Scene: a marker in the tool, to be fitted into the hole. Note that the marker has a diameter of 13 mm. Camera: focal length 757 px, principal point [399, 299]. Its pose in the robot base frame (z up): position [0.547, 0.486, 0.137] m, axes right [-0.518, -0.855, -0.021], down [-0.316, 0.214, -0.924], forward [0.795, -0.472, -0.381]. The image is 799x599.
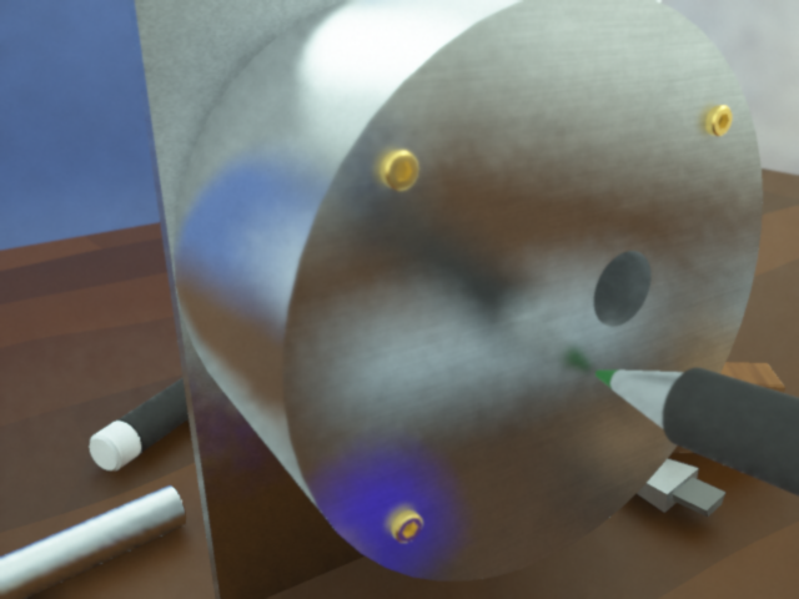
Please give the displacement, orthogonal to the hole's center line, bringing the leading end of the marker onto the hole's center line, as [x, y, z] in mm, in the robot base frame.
[0.0, -5.5, 14.9]

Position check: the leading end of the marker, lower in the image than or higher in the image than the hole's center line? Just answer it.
Lower

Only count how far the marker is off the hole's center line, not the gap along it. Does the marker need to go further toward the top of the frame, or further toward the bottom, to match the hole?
Further toward the top

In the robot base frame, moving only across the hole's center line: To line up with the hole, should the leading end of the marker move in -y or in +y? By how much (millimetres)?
-y, 5.5 mm

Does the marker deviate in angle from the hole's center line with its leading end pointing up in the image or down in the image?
Down

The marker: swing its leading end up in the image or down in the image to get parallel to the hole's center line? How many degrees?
Up, 7 deg

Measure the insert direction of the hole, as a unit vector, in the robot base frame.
[1.00, 0.00, 0.00]

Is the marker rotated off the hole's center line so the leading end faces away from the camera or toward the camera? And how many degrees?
Away, 4 deg
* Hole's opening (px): [622, 289]
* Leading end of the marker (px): [597, 373]
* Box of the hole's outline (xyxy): [593, 250, 651, 326]
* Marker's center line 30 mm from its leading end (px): [745, 426]
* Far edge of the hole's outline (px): [644, 301]
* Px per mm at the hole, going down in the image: 5.6
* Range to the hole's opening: 14.1 cm
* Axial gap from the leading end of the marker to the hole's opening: 1.0 mm
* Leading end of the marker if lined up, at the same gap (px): [627, 290]
